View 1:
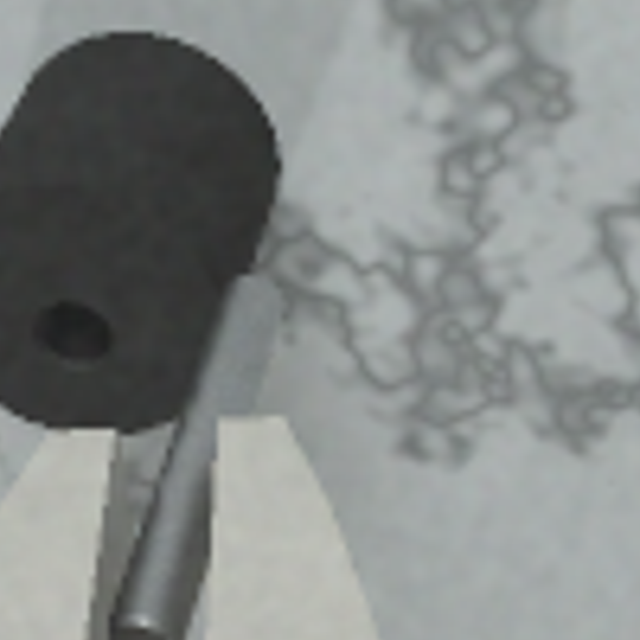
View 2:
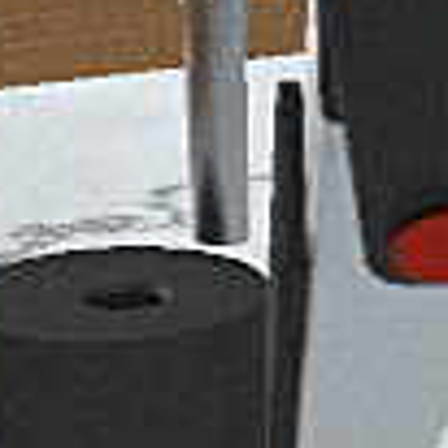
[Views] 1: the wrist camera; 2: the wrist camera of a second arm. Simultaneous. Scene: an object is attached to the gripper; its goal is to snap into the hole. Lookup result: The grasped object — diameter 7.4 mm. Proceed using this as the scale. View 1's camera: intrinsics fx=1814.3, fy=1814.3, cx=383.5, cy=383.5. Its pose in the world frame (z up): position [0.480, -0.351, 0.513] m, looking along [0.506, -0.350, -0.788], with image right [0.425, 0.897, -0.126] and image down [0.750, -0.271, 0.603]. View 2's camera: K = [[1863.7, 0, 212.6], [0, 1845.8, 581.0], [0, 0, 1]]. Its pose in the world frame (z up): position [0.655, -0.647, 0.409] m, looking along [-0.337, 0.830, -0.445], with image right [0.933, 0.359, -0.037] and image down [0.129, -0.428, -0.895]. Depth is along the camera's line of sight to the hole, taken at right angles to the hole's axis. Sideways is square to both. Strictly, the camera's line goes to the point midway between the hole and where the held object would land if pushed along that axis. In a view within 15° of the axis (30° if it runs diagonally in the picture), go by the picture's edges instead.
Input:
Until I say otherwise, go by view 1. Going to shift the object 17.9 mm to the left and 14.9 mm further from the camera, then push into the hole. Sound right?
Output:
Yes. It's already straight, so go ahead.

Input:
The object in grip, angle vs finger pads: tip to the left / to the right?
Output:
Right
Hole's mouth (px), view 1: x=74, y=337
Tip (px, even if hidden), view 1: x=253, y=299
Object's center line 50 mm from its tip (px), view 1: x=154, y=605
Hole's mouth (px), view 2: x=127, y=295
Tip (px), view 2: x=220, y=240
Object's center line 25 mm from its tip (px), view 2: x=214, y=36
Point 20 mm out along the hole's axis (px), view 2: x=116, y=121
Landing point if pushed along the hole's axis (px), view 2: x=220, y=242
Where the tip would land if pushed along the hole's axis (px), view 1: x=254, y=298

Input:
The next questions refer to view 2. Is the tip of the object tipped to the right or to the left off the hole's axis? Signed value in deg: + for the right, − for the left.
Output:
0

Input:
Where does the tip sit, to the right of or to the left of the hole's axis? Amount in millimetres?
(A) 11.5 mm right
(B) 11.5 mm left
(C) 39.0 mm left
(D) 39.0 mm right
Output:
A

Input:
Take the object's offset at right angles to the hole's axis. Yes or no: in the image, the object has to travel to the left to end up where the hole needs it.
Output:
Yes
